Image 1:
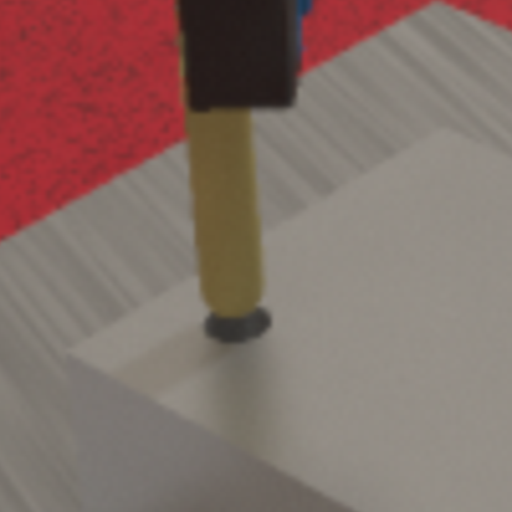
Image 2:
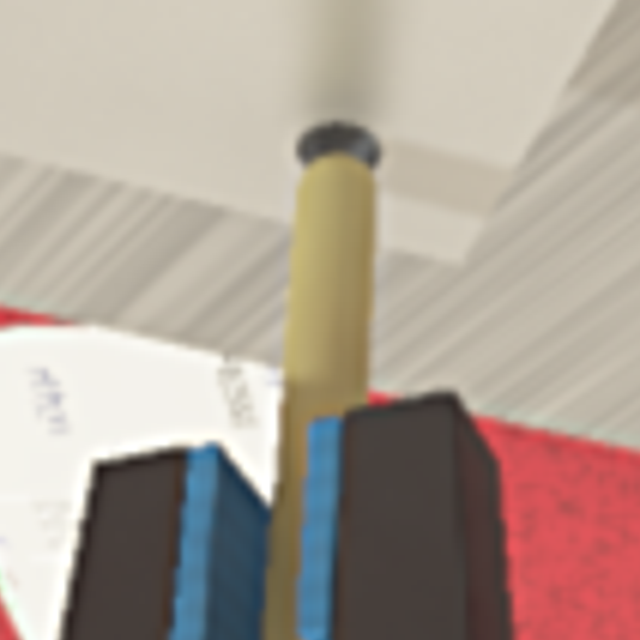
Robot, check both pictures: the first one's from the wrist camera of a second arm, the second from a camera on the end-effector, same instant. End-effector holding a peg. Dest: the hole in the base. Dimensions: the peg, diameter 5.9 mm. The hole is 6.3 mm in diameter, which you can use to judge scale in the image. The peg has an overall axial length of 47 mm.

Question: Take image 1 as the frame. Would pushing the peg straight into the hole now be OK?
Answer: Yes. It's lined up and straight, so slide it straight in.
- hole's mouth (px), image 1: [237, 323]
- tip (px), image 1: [234, 312]
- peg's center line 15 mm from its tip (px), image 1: [222, 170]
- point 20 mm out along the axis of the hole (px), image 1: [221, 133]
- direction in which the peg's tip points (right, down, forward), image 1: [0.02, 0.93, 0.38]
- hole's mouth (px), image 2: [339, 151]
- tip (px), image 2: [339, 165]
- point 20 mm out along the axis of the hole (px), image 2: [324, 374]
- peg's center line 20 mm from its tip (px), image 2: [324, 390]
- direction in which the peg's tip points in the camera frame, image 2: [0.00, -0.78, 0.63]
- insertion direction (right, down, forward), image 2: [0.00, -0.77, 0.63]
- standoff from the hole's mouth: 1 mm
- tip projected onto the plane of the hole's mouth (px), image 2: [340, 153]
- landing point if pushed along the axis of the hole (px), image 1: [235, 323]
